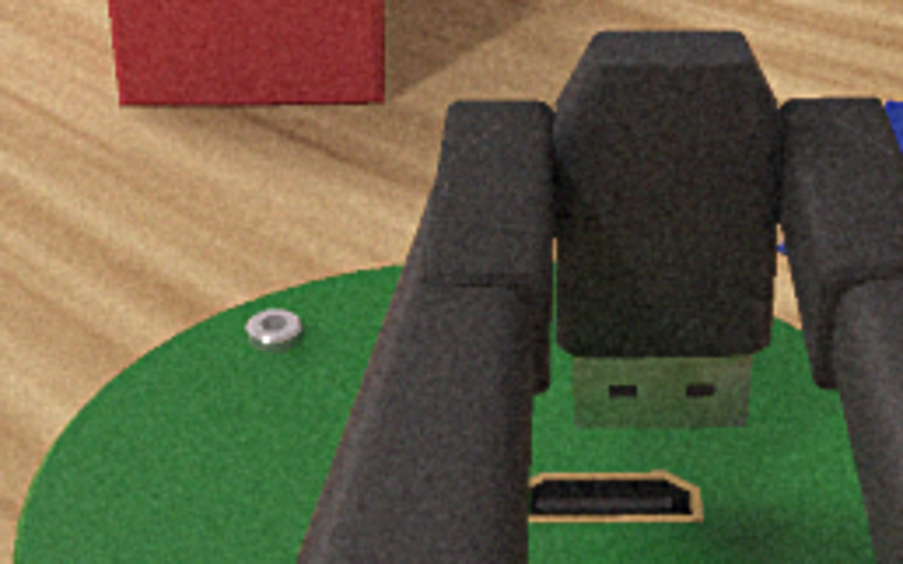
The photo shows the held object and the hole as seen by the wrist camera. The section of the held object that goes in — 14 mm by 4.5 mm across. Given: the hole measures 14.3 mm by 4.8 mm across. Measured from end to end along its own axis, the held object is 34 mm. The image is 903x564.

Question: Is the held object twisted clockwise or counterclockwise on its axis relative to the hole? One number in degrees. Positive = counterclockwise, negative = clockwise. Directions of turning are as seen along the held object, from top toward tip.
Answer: 0.0

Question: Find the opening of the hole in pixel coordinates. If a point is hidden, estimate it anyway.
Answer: (604, 497)

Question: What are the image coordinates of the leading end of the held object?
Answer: (659, 414)

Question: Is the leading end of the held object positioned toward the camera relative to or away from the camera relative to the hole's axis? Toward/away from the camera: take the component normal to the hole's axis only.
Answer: Away

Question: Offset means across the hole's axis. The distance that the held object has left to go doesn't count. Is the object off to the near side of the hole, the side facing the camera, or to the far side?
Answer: far

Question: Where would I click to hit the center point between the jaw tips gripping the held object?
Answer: (665, 153)

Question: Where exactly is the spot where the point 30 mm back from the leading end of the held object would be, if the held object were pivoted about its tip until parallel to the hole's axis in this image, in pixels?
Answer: (668, 98)

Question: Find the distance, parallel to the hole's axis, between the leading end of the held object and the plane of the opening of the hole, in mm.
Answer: 8 mm

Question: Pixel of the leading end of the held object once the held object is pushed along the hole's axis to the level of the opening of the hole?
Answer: (656, 487)
